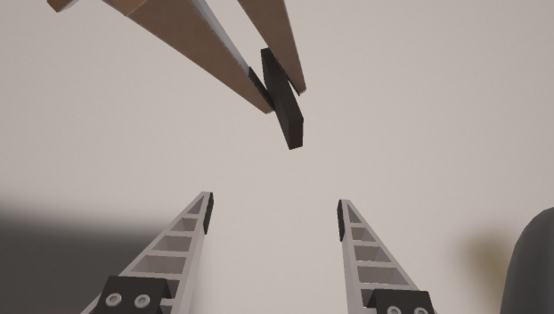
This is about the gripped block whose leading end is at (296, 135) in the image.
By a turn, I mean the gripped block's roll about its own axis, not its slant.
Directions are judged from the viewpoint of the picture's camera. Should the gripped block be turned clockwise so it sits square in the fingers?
No
